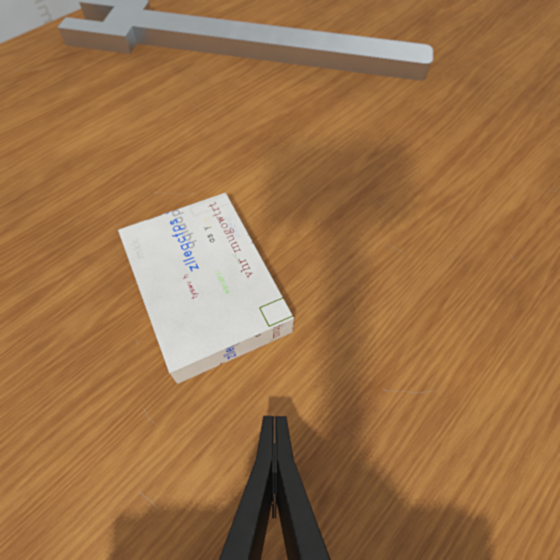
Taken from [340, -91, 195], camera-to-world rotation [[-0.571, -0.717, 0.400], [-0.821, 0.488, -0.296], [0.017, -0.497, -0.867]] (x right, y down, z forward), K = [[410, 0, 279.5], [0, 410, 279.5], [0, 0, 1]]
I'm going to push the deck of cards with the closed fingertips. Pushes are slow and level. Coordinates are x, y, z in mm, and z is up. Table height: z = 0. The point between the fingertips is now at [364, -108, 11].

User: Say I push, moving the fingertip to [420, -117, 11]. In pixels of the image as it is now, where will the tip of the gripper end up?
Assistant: [223, 324]

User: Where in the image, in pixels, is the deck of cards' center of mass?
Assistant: [203, 280]

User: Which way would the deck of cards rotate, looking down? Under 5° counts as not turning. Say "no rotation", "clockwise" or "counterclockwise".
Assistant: no rotation

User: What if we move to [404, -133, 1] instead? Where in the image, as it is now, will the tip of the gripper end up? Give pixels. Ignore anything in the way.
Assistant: [270, 341]

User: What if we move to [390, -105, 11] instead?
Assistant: [234, 390]

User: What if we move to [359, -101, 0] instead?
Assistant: [266, 459]

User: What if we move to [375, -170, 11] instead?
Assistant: [366, 338]
